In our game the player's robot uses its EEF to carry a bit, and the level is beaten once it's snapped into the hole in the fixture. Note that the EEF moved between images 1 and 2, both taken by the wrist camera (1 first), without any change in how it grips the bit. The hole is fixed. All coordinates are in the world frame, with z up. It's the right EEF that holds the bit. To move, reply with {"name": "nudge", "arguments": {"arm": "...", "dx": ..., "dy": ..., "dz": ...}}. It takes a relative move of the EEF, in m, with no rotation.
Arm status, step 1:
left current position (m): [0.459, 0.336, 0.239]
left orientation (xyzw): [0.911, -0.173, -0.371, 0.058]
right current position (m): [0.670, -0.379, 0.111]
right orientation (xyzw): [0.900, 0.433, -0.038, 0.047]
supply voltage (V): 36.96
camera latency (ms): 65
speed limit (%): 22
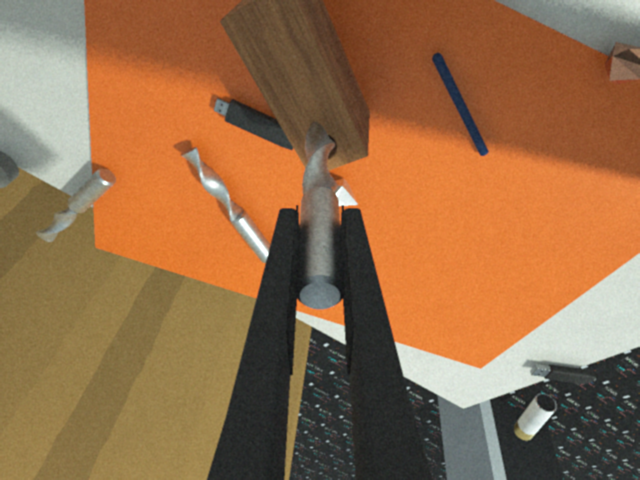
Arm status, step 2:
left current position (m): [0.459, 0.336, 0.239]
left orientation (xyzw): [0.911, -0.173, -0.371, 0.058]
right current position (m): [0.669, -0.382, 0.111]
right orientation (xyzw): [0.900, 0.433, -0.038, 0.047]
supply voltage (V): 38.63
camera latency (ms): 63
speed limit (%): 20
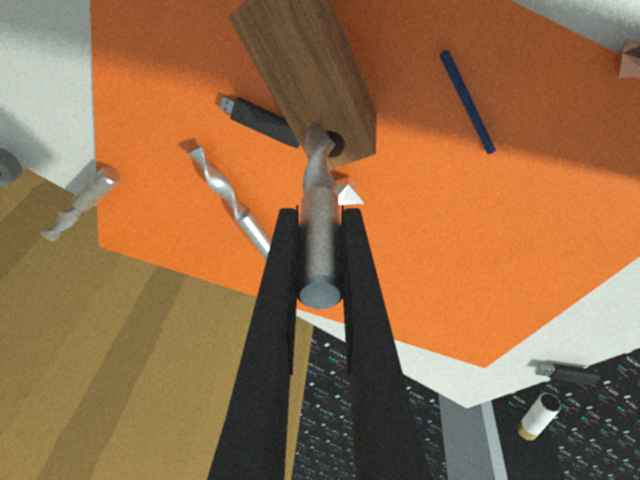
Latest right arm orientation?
[0.900, 0.433, -0.038, 0.047]
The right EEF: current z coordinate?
0.111 m
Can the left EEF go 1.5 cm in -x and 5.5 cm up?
{"name": "nudge", "arguments": {"arm": "left", "dx": -0.015, "dy": 0.000, "dz": 0.055}}
